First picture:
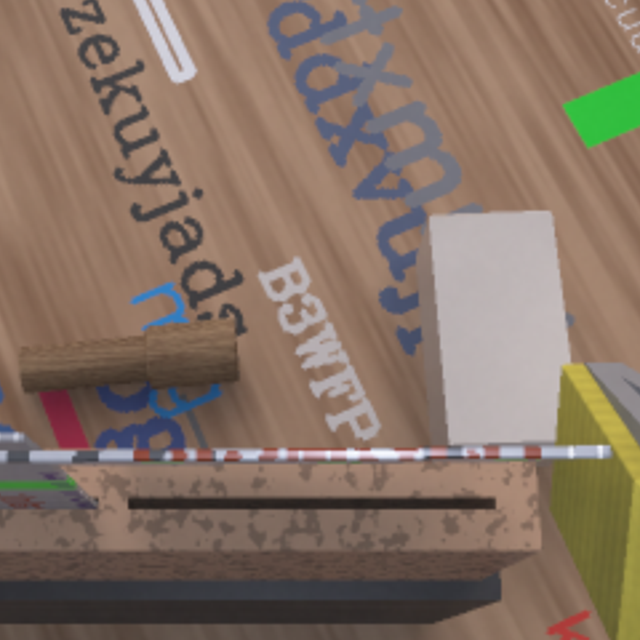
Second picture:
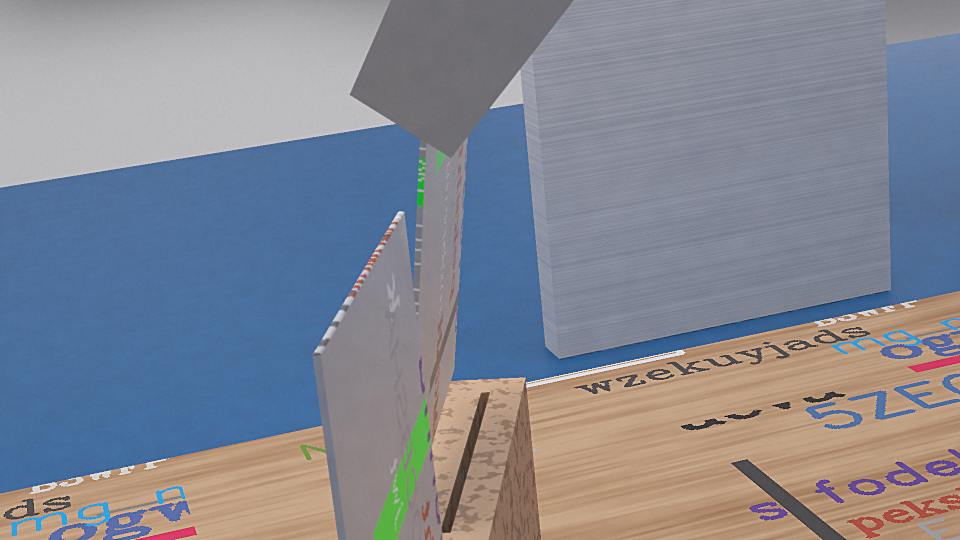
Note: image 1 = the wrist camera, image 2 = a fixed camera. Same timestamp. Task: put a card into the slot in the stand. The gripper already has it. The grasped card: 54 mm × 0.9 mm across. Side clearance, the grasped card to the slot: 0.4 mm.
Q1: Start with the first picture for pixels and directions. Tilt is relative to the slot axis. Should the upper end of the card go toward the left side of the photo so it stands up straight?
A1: No

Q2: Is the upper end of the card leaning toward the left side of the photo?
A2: Yes

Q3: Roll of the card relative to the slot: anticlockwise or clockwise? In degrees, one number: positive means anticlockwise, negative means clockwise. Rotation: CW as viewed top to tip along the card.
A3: 0

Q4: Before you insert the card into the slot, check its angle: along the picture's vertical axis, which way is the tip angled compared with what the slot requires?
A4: Up

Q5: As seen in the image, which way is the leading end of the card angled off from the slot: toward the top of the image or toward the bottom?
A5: top

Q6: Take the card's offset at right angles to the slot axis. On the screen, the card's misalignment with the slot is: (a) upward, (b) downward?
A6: (a) upward

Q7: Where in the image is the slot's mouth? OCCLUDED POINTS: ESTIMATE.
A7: (311, 503)

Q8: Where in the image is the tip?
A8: (307, 460)

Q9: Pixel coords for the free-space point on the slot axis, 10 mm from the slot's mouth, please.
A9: (313, 493)

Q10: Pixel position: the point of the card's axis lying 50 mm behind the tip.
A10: (283, 458)

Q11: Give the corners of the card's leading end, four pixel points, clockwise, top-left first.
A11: (136, 459), (482, 456), (482, 462), (136, 465)

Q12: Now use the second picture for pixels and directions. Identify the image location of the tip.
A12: (430, 441)

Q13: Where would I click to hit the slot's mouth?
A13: (467, 455)

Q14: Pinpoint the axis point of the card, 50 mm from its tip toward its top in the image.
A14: (445, 156)

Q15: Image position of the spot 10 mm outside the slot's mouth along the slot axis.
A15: (461, 400)

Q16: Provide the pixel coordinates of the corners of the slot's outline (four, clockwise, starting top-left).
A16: (480, 393), (489, 393), (451, 530), (440, 531)

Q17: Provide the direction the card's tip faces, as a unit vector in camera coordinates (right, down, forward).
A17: [-0.06, 0.92, 0.39]

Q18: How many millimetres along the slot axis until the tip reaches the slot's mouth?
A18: 3 mm

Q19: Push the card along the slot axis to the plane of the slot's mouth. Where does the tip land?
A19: (432, 458)

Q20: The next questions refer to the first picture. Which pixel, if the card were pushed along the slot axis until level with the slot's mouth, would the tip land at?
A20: (306, 464)
